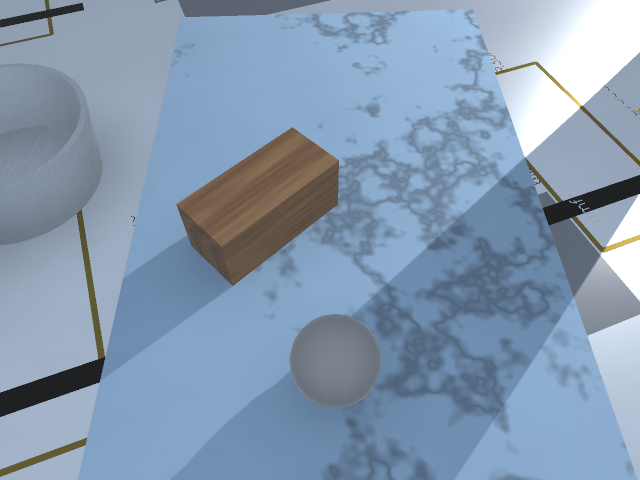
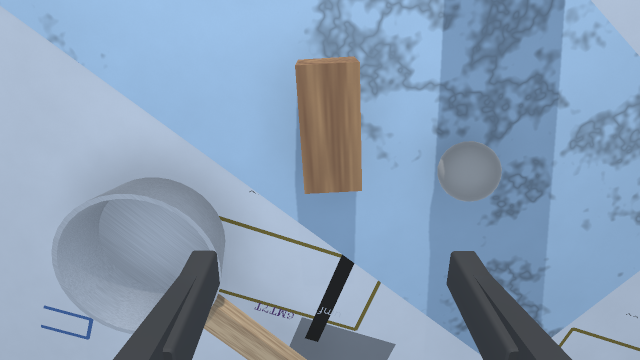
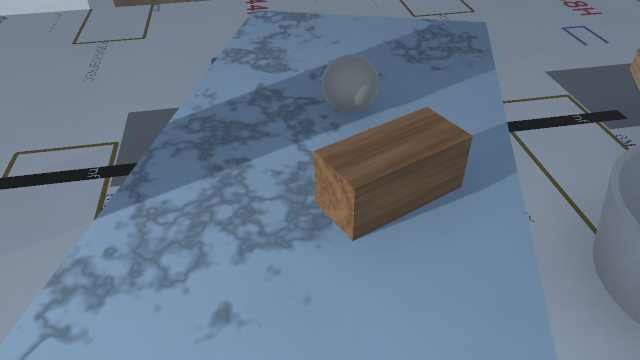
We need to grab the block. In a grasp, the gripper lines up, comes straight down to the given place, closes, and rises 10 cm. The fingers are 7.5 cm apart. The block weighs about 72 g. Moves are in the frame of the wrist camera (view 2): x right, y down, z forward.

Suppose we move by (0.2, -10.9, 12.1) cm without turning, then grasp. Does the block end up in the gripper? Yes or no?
No

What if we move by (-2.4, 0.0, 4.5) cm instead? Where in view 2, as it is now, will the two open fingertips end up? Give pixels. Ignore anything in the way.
(188, 245) and (359, 245)

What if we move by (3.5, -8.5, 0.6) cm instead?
(326, 15) and (546, 16)
